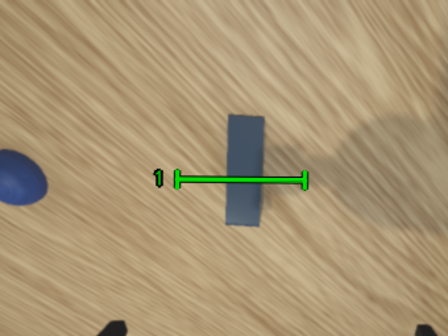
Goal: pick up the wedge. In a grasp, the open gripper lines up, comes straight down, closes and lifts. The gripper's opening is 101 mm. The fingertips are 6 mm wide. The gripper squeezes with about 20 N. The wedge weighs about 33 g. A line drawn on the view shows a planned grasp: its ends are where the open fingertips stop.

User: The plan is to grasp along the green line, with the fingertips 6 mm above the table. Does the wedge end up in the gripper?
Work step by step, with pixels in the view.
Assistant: Open fingertips: (177, 179) and (304, 180)
Way in: clear.
The fingers overlap it by 19 mm from their tips.
Width at the pads: 26 mm
Once gripped, the pads press on it head-on.
Weight: about 33 g
Center of mass: (245, 181), 1 mm horizontally from the middle of where it's gripped
The pads can hold that.
Answer: Yes.
